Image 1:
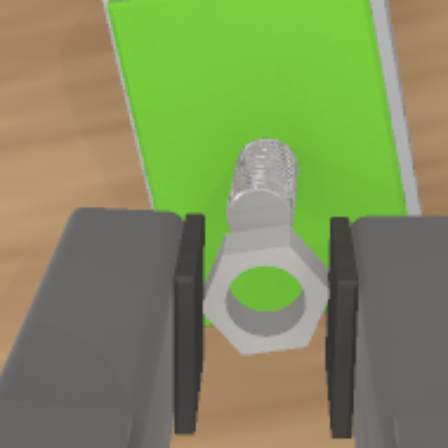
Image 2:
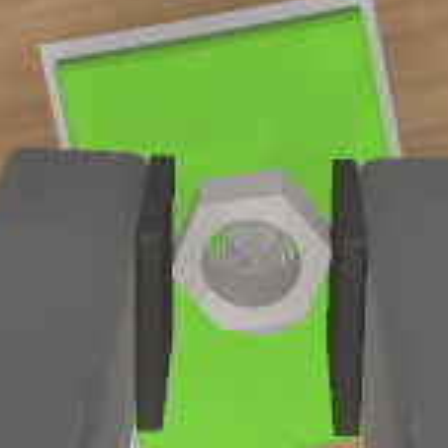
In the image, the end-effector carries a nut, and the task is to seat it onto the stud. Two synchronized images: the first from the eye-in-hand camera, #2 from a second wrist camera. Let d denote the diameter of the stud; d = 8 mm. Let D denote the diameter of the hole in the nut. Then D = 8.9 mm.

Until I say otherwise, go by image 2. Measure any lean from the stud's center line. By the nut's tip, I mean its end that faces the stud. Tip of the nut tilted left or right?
Right
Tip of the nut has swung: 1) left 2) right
2
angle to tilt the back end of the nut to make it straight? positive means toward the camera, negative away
+5°
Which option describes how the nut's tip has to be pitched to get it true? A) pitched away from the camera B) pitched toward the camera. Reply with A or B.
A
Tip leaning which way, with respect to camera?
Toward the camera.
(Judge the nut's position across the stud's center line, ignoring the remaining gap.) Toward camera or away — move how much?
7.3 mm away from the camera.
